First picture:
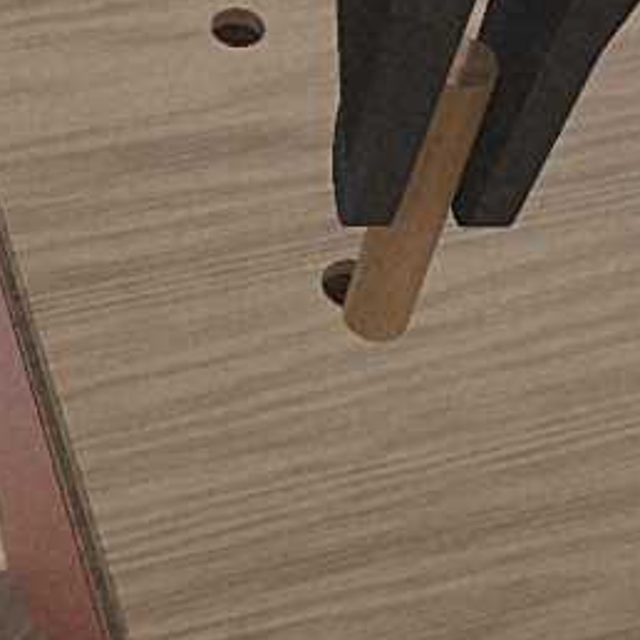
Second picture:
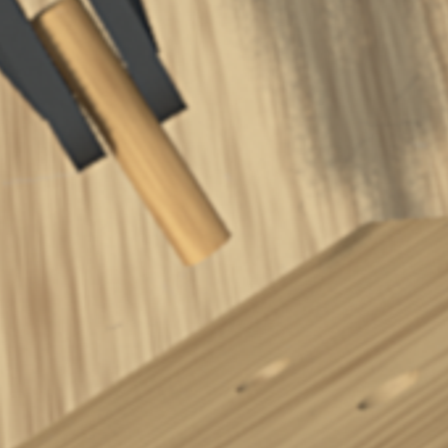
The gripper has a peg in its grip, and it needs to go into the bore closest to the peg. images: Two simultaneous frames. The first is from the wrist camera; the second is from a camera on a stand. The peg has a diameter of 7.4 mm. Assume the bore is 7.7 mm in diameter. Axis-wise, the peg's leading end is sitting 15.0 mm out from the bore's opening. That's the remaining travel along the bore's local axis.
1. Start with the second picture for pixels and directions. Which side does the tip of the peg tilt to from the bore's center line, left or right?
right
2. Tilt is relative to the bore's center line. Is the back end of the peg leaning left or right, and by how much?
Left, 3.1°
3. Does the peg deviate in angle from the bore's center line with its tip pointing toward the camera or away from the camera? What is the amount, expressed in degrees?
away, 5.1°
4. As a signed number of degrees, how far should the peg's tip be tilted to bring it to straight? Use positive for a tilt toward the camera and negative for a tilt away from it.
+5.1°
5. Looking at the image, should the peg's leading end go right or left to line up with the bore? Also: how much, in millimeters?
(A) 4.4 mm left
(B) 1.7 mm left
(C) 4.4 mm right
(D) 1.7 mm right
B
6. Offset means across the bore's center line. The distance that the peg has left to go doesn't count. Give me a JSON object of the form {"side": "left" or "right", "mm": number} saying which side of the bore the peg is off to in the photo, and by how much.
{"side": "right", "mm": 1.7}
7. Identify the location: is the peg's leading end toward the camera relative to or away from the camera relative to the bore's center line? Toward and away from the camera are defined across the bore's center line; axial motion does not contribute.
away
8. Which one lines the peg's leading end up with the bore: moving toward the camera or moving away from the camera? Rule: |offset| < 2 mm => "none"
toward
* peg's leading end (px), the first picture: x=374, y=316
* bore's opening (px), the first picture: x=352, y=284
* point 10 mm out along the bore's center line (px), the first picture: x=365, y=235
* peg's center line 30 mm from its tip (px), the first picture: x=440, y=118
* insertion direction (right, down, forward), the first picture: [-0.01, 0.58, 0.82]
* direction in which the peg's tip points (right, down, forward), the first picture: [-0.06, 0.65, 0.76]
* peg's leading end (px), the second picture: x=207, y=249
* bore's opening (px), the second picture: x=263, y=375
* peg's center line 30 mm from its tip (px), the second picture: x=83, y=55
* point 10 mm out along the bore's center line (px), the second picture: x=223, y=304
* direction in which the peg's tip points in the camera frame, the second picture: [0.52, 0.85, 0.13]
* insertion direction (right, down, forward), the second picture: [0.49, 0.87, 0.03]
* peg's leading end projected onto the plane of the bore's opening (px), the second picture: x=264, y=350
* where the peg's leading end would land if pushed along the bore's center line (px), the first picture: x=353, y=387
